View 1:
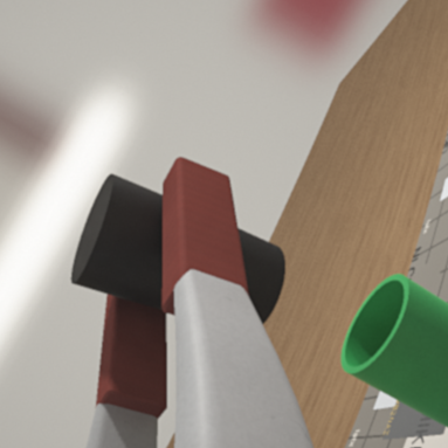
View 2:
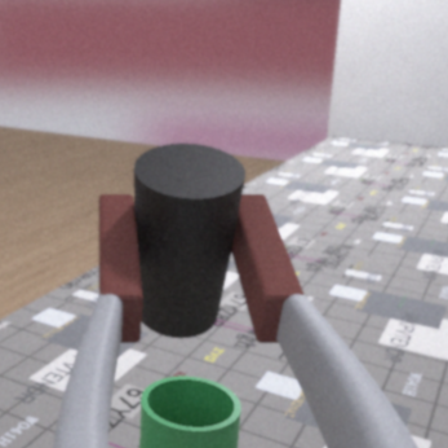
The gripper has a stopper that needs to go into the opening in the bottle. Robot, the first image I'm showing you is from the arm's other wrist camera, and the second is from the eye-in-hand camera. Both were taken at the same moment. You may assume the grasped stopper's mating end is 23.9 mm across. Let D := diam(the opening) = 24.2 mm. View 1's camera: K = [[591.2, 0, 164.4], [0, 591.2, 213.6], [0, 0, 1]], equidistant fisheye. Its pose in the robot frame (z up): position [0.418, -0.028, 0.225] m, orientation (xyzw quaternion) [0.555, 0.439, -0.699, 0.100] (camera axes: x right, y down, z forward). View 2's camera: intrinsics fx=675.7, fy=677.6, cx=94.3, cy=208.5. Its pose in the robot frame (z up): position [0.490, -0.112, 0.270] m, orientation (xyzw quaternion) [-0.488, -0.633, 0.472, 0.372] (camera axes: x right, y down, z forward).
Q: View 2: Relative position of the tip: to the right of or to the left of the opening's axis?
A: left

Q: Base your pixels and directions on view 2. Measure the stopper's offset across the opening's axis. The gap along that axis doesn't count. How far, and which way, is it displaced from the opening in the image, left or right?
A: 4.9 mm left

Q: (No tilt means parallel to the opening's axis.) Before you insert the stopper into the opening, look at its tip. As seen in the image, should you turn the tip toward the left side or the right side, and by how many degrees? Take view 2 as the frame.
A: The right side, 2 degrees

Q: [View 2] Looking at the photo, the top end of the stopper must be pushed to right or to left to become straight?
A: left

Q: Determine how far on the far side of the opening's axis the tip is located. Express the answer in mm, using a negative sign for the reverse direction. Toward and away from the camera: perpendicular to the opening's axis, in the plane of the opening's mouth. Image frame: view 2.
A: -4.1

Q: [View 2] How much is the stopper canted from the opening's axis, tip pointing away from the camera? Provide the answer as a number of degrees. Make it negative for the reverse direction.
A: 17

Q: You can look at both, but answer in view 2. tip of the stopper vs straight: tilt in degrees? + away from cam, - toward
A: +17°
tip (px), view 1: (260, 288)
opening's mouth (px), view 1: (373, 322)
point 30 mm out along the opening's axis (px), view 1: (272, 263)
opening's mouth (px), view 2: (190, 401)
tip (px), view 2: (177, 309)
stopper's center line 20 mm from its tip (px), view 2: (182, 248)
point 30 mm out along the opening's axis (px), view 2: (196, 302)
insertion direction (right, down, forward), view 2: [-0.01, 0.96, 0.28]
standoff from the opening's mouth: 29.4 mm
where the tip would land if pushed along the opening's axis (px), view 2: (172, 408)
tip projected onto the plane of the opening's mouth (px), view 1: (360, 345)

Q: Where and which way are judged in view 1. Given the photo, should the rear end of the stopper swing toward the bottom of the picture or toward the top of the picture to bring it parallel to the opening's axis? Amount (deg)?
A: 10° up

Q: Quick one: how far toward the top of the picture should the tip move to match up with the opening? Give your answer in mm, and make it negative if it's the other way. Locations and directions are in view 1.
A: 6.4

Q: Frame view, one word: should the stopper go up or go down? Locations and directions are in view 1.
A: up

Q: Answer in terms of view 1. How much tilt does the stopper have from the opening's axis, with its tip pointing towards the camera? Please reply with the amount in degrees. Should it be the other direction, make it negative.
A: -14

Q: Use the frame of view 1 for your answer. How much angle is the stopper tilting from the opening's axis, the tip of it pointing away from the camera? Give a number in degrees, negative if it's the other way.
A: 14
